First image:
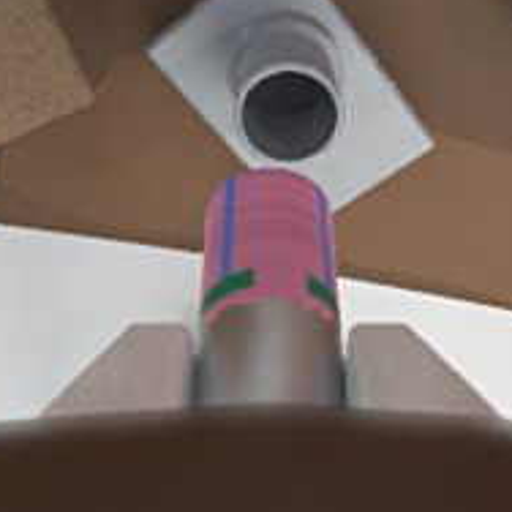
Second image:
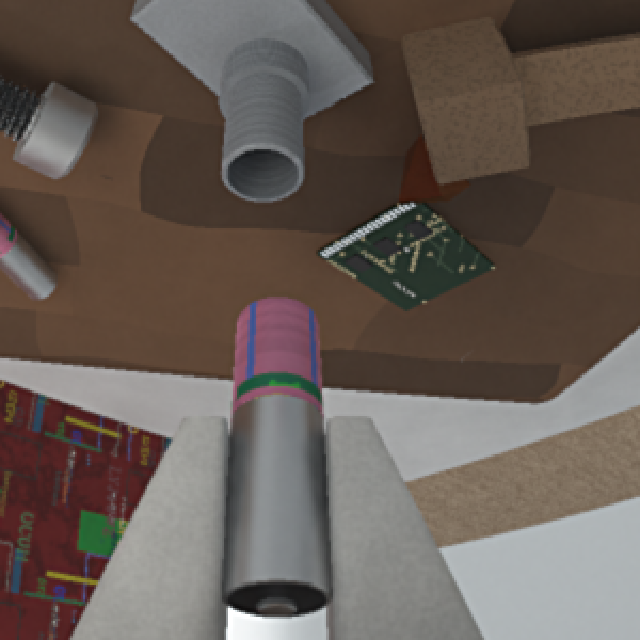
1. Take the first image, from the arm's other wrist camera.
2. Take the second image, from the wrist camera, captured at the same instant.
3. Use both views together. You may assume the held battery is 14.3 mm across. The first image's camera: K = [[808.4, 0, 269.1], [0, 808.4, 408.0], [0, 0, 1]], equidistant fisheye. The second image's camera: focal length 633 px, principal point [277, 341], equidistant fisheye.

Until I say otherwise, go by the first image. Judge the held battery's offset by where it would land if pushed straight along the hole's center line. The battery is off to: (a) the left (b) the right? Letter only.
a

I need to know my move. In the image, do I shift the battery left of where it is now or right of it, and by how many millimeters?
Right of it, 3 mm

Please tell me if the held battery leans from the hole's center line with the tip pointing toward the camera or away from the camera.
toward

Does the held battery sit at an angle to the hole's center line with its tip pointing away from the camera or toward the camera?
toward

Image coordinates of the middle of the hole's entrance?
[289, 117]

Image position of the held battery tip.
[269, 215]

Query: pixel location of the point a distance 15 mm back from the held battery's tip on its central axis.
[269, 306]

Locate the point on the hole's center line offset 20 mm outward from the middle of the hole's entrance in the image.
[292, 162]

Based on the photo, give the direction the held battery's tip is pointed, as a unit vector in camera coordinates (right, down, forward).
[0.00, -0.79, 0.62]

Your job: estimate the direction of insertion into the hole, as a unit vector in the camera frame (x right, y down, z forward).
[0.00, -0.62, 0.78]

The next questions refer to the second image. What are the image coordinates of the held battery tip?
[277, 325]

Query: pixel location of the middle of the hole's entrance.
[262, 175]

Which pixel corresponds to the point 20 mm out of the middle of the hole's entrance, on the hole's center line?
[261, 249]

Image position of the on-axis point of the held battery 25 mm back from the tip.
[277, 444]

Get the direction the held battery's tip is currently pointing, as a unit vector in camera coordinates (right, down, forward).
[0.00, -0.73, 0.69]

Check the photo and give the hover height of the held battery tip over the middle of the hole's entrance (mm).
37

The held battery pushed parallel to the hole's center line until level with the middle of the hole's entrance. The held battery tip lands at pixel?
[277, 174]

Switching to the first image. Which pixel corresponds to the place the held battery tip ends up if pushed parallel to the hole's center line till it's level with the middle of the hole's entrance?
[269, 117]
